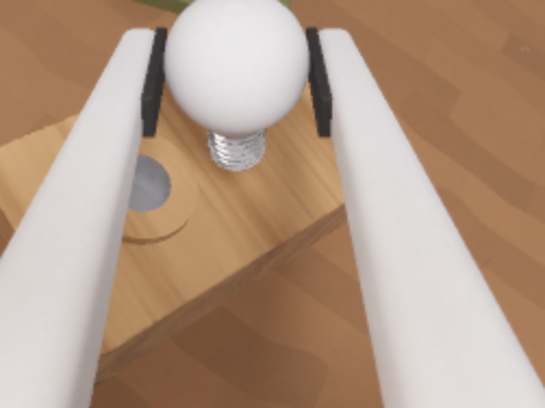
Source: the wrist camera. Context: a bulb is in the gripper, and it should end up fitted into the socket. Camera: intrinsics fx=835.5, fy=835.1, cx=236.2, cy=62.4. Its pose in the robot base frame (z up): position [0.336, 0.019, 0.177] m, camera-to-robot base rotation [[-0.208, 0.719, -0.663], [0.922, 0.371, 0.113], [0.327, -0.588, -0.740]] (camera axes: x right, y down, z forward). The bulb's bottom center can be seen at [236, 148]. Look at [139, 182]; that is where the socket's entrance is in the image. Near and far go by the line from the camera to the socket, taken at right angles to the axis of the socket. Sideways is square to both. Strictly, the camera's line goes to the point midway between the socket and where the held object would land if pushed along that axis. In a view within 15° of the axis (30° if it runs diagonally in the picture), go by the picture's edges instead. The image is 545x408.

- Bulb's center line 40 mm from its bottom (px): [236, 13]
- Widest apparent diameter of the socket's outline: 65 px
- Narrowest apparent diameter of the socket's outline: 56 px
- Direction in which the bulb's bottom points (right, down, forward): [0.00, 0.66, 0.75]
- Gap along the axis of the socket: 8 mm
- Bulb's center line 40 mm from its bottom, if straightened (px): [312, 29]
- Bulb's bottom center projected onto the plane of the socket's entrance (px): [224, 168]
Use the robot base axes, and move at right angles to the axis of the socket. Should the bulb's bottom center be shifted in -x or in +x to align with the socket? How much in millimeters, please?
+x, 11 mm
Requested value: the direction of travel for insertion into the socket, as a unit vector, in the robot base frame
[0.00, 0.00, -1.00]
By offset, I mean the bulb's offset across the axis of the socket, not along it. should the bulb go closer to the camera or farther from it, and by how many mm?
closer to the camera, 13 mm
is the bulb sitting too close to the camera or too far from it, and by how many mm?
too far from the camera, 13 mm
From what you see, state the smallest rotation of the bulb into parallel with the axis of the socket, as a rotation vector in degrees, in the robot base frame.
[-19, -2, 0]
